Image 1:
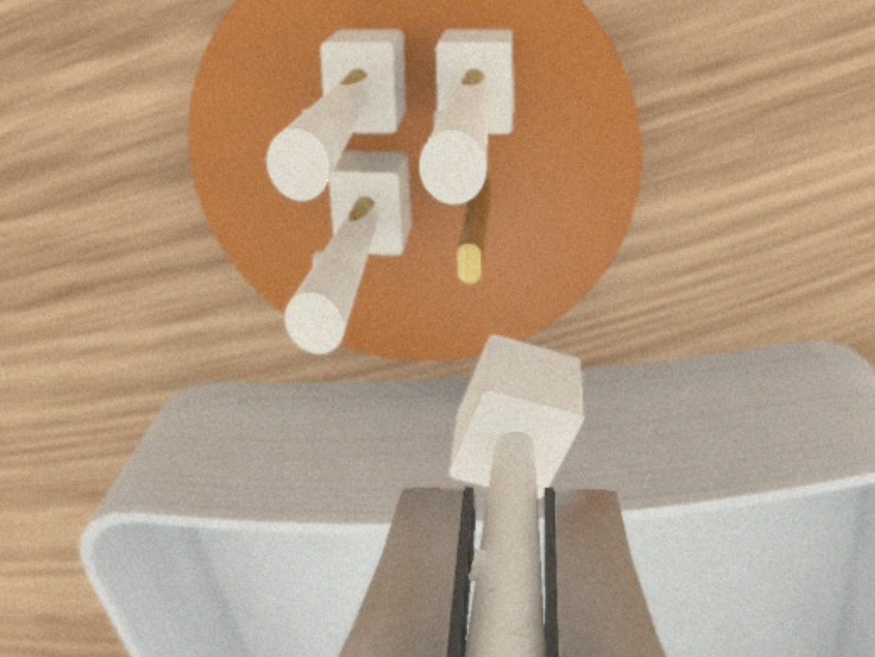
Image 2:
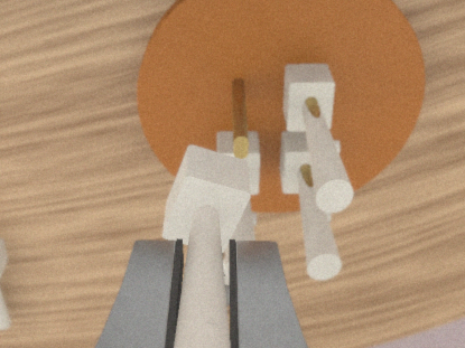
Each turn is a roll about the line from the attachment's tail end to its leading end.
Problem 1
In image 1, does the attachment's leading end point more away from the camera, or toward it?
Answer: away
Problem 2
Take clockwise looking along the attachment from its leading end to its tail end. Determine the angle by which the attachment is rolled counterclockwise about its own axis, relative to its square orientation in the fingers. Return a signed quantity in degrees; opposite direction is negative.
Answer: 19.4
